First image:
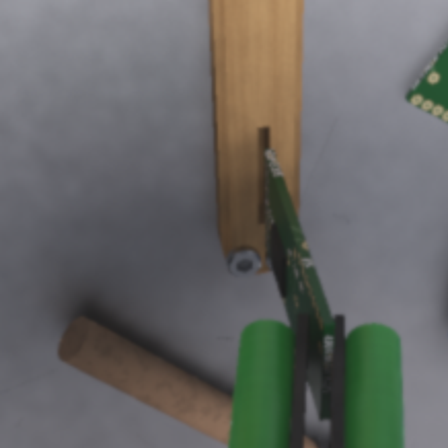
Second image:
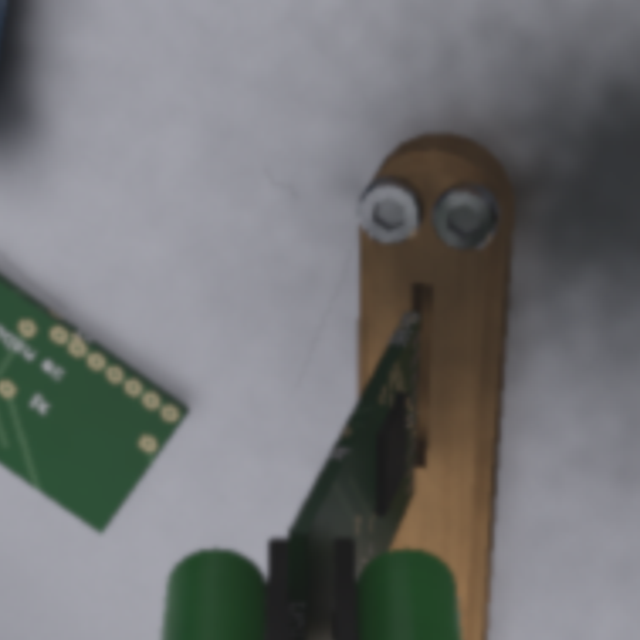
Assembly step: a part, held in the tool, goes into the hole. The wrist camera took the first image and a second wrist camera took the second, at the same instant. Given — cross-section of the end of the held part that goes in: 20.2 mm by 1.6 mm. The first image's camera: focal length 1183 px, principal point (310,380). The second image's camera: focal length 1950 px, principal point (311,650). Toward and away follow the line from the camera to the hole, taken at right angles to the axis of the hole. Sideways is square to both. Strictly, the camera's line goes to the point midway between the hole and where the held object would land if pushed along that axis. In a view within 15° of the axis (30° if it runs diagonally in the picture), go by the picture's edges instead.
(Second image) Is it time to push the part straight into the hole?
Yes. It's lined up and straight, so push it straight in.
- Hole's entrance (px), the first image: (264,177)
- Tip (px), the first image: (269,197)
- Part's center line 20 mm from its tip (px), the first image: (292,269)
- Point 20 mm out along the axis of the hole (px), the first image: (286,246)
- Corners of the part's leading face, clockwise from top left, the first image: (264,148), (273,147), (273,242), (264,243)
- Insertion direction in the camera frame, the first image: [-0.21, -0.70, 0.69]
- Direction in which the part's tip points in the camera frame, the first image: [-0.22, -0.69, 0.69]
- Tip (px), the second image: (410,404)
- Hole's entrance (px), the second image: (419,378)
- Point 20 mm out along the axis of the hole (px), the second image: (377,467)
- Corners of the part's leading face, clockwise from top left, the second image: (405,310), (421,312), (414,493), (399,491)
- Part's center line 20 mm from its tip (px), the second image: (365,498)
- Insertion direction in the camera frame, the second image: [0.24, -0.54, 0.81]
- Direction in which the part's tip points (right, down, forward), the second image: [0.25, -0.54, 0.81]
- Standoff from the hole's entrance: 6.1 mm
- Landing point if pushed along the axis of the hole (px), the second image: (422,378)
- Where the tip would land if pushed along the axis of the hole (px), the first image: (262,177)

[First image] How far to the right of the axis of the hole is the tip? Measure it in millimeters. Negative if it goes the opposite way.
-0.3

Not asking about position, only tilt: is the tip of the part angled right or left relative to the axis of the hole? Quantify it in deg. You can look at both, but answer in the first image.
0°
